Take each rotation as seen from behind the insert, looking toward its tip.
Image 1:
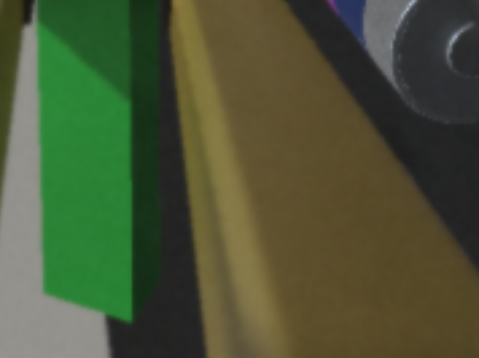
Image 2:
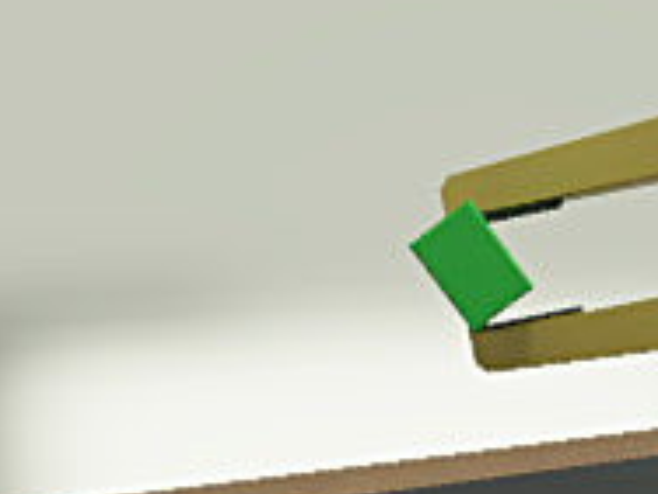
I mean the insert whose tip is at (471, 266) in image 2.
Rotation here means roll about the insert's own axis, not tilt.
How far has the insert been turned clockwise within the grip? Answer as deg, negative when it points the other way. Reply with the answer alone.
25
